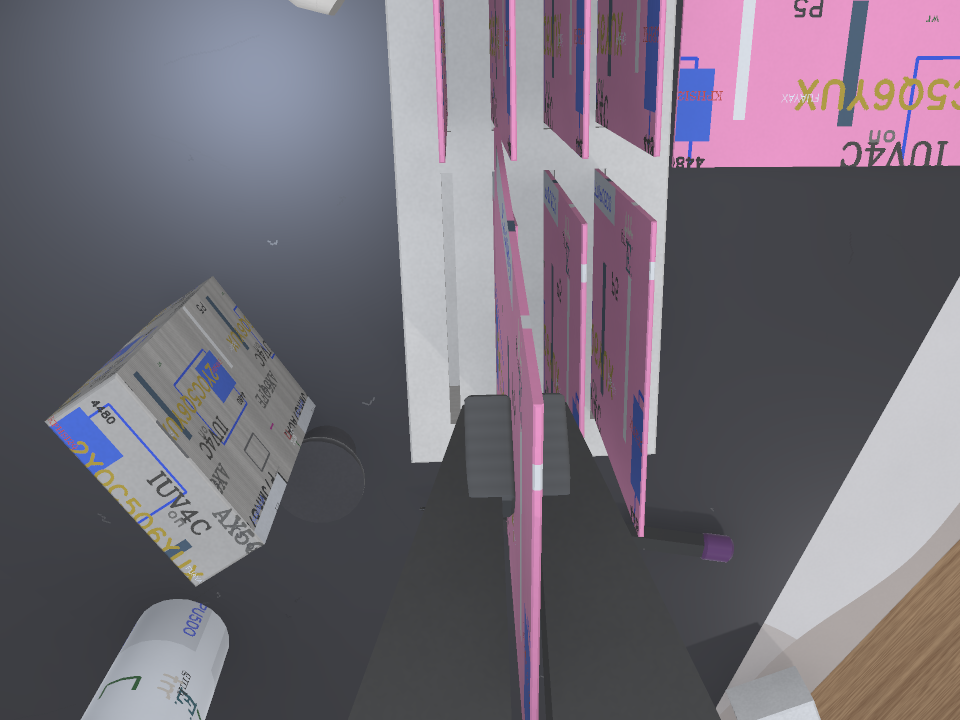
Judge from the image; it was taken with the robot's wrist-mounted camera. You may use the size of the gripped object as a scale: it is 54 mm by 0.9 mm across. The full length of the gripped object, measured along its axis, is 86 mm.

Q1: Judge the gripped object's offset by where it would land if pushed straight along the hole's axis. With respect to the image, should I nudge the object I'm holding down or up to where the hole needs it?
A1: down

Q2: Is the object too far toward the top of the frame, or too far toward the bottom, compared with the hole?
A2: Too far toward the top

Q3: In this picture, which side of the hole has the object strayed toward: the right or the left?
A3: It has strayed toward the right.

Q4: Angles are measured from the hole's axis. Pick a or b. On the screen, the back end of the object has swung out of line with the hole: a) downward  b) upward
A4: a

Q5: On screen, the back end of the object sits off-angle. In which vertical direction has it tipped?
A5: Down
